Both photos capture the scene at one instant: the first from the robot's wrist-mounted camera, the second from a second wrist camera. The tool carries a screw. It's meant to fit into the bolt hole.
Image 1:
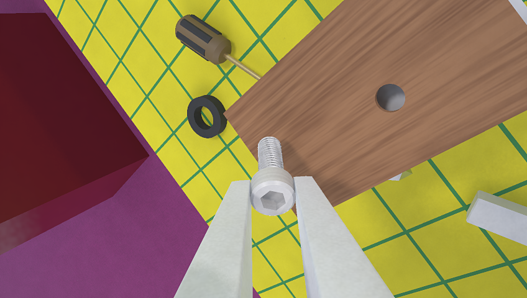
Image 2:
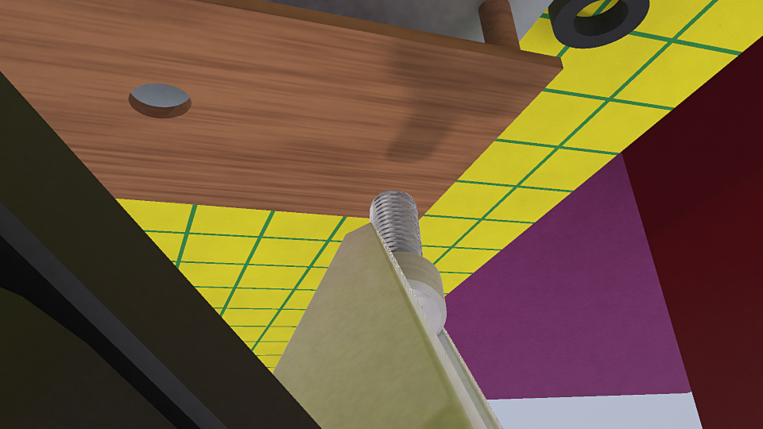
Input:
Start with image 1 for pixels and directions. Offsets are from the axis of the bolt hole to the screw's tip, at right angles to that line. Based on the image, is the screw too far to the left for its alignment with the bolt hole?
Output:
Yes

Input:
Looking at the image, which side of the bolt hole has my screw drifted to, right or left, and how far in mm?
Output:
Left, 35.1 mm

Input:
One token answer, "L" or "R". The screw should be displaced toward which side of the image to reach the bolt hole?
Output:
R

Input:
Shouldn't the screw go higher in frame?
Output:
Yes

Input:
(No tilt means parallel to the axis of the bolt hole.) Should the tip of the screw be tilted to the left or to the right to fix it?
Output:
The tip should be tilted to the right.

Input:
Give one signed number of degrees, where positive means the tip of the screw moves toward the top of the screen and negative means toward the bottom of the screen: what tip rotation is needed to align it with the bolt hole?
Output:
-9.9
